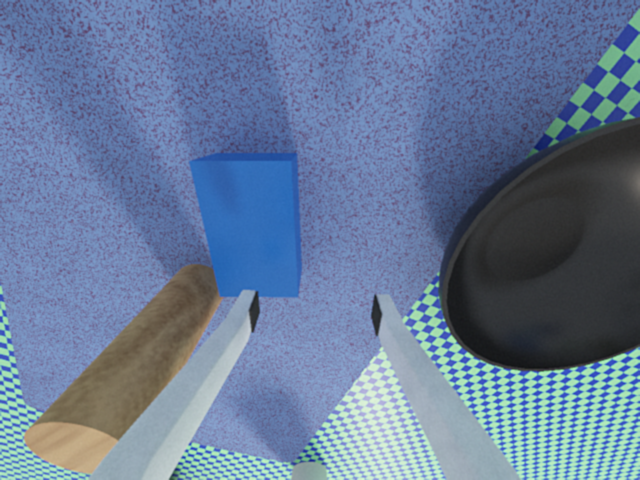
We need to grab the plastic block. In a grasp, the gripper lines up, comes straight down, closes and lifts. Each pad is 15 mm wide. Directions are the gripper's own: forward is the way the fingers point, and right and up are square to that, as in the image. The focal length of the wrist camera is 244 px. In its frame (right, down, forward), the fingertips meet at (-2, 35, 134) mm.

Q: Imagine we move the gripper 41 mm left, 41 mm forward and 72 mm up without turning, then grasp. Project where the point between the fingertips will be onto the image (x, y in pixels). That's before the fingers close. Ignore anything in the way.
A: (248, 153)

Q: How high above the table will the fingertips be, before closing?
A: 21 mm

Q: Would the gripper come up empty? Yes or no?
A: No
